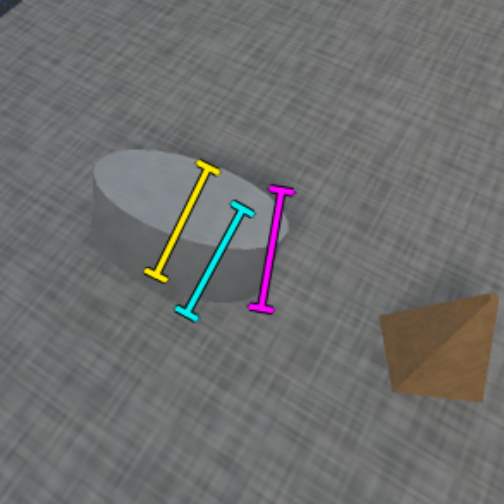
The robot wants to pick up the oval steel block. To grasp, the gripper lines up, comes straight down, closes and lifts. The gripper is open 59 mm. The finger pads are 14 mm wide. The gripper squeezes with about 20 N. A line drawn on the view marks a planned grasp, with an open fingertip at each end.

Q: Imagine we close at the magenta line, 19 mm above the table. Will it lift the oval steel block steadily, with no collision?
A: No.
